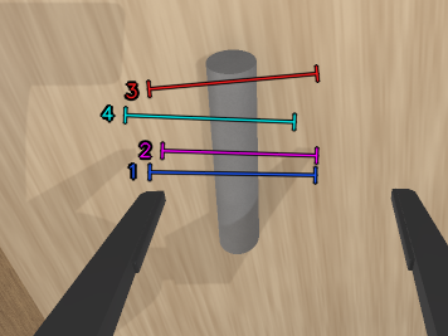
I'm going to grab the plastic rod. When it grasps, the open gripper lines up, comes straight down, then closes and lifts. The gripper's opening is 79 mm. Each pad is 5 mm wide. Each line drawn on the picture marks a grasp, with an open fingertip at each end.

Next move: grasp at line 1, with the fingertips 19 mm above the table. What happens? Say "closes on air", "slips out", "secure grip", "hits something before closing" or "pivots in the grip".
slips out
